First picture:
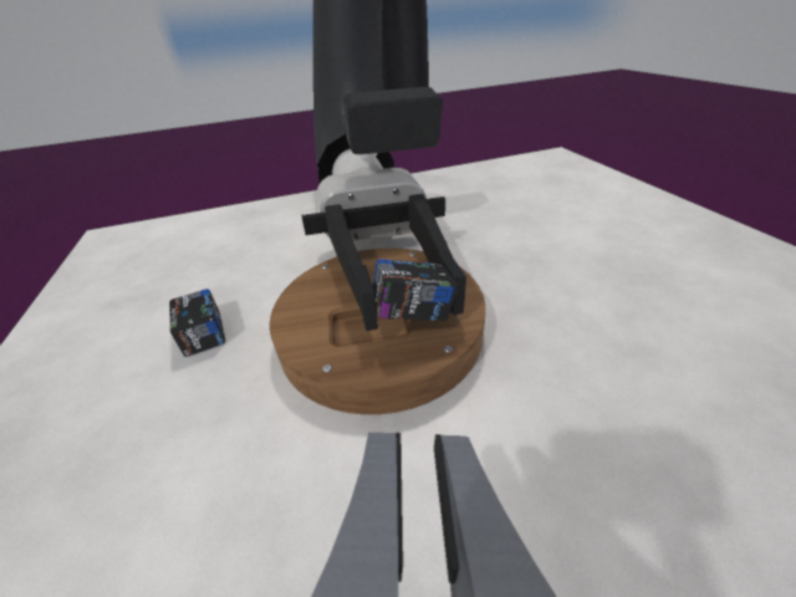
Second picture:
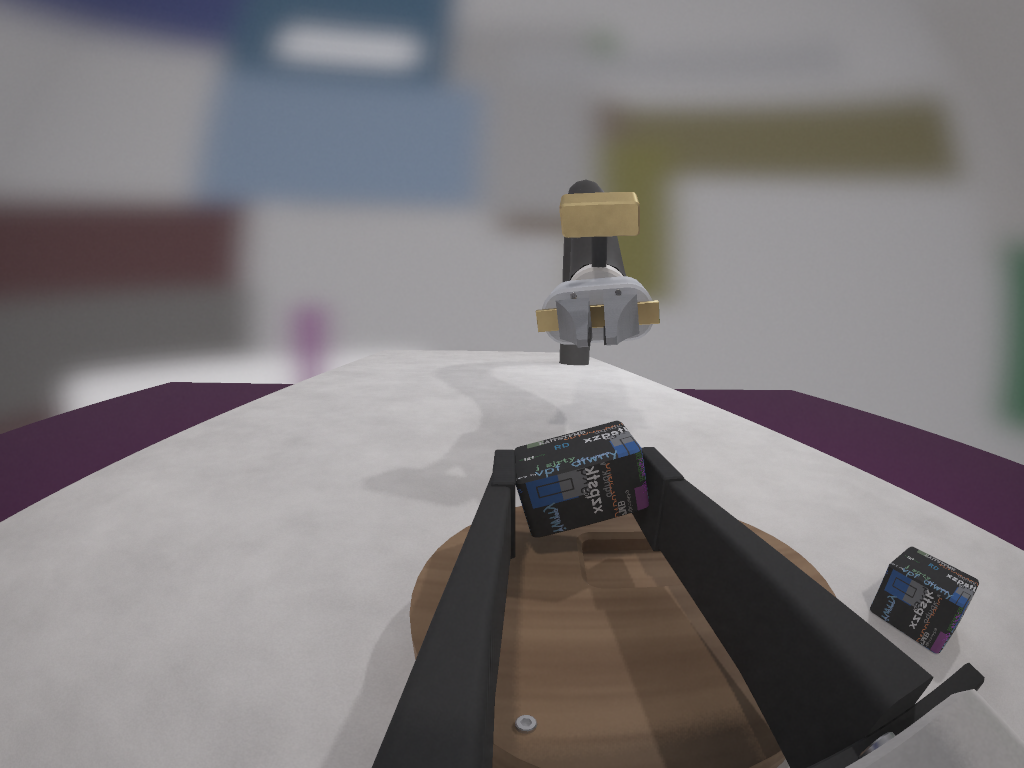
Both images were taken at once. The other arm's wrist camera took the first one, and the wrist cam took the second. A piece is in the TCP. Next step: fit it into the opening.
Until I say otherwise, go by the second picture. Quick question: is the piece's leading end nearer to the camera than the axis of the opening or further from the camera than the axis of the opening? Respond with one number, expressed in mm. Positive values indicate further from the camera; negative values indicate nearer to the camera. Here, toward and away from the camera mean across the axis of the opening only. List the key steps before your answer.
The second picture: lower end at x=585, y=504, opening at x=648, y=556
The first picture: lower end at x=408, y=307, opening at x=369, y=321
Let g be the gap along the axis, d the offset away from the second picture's camera, and s the offset to the right in the second picture
s ≈ -23.8 mm
In the second picture it looks 13.9 mm out along the axis: 0.85 g + 0.53 d + 0.05 s = 13.9
In the first picture it looks 4.6 mm out along the axis: 0.76 g - 0.64 d + 0.15 s = 4.6
Solving: g = 14.8 mm, d = 4.8 mm
Answer: 4.8
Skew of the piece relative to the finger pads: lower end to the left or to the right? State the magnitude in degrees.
Right, 15°
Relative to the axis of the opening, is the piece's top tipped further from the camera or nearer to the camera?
Nearer
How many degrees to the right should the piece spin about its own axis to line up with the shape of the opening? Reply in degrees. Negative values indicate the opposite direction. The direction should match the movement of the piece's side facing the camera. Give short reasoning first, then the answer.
Across its lower end, its midline runs from x=532, y=517 to x=637, y=489
Matched to the opening, that would run from x=532, y=515 to x=638, y=491
So it's rolled about 4° to the right
Answer: -4
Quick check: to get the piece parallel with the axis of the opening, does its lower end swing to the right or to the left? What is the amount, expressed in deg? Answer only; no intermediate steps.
Left, 14°
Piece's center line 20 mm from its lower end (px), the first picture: x=416, y=274
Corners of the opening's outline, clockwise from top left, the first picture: x=331, y=310, x=401, y=300, x=410, y=333, x=333, y=345
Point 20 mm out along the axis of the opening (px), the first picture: x=365, y=294
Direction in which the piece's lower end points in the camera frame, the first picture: [-0.20, 0.86, 0.47]
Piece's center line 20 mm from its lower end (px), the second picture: x=573, y=453
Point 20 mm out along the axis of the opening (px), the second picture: x=657, y=504
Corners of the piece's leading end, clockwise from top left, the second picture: x=530, y=499, x=627, y=473, x=648, y=507, x=534, y=538
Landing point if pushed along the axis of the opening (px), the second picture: x=581, y=541
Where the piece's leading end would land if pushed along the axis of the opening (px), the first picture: x=409, y=327
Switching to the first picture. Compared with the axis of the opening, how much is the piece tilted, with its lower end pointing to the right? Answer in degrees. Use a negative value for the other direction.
-16
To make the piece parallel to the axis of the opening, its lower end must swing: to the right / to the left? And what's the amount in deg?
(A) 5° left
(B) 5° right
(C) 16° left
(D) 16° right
D
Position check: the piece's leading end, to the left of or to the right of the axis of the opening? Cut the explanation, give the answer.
Right
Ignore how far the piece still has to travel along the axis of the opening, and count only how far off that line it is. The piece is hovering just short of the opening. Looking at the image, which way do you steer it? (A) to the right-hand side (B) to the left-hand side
B
